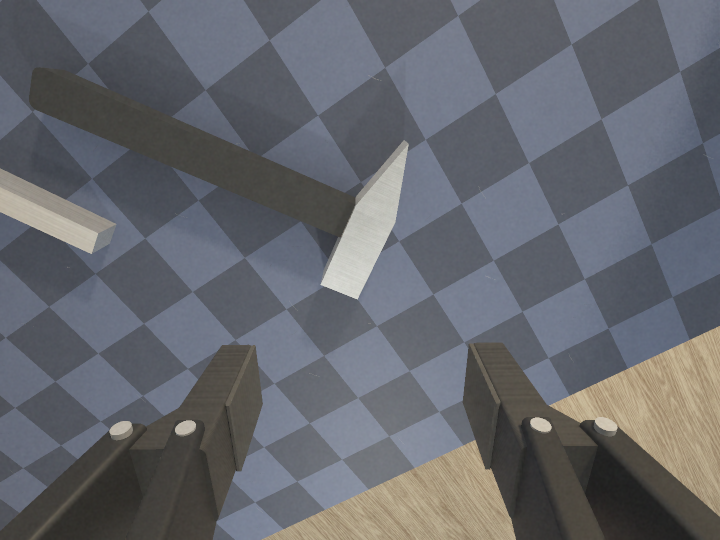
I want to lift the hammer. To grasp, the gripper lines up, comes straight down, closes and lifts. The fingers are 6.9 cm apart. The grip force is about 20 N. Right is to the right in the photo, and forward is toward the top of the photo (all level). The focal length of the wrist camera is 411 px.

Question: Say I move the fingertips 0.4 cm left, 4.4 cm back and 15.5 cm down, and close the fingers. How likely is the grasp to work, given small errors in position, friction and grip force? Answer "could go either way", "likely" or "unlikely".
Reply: could go either way

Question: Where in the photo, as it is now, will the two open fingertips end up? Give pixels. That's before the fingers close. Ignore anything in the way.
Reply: [307, 293] and [402, 292]

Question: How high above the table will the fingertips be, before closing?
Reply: 1.4 cm
